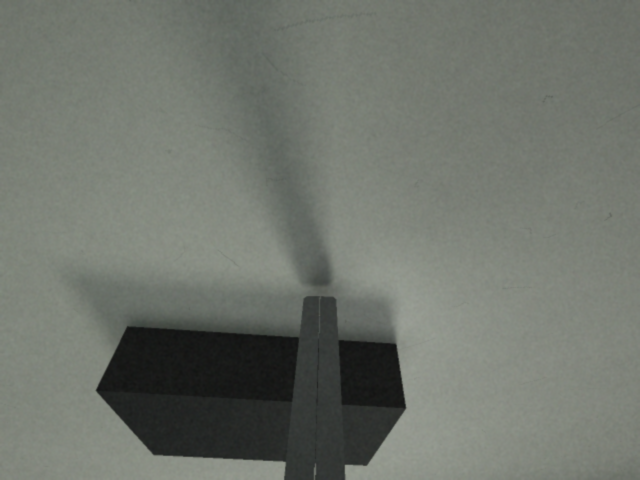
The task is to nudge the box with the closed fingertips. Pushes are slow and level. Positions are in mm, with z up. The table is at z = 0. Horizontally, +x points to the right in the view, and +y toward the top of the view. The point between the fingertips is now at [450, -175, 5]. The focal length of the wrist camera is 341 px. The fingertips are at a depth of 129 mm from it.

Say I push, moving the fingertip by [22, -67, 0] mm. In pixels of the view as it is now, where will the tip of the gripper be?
[361, 379]

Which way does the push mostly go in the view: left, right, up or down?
down

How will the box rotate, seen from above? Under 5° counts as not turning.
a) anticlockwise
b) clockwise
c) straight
b

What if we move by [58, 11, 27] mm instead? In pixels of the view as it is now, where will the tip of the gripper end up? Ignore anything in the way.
[513, 358]

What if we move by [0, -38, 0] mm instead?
[319, 350]

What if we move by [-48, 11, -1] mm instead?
[186, 278]

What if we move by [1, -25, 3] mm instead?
[321, 342]
